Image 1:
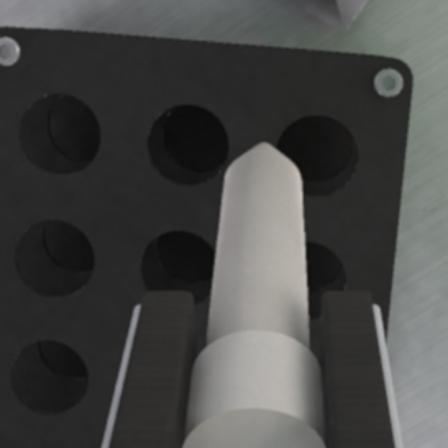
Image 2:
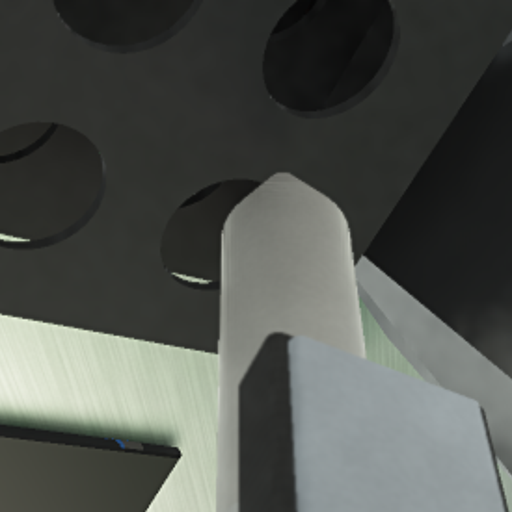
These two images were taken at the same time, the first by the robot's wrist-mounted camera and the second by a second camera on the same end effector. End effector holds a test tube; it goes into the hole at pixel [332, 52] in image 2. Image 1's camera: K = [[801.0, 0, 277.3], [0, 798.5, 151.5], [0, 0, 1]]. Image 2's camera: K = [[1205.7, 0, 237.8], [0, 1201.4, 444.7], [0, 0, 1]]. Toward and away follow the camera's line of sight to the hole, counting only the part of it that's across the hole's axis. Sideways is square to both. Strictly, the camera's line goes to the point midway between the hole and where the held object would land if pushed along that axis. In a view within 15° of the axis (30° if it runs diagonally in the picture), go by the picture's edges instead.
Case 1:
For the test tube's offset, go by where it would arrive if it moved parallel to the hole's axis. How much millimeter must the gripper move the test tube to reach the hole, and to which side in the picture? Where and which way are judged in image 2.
14.6 mm to the right
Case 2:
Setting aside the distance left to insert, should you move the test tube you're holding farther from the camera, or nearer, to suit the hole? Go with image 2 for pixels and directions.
Nearer
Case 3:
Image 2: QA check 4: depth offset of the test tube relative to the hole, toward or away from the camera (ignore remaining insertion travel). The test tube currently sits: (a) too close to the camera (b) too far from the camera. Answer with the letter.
b
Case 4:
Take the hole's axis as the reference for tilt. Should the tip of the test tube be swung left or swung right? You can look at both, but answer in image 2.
It should be swung left.
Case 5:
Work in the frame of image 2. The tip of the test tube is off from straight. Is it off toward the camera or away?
away
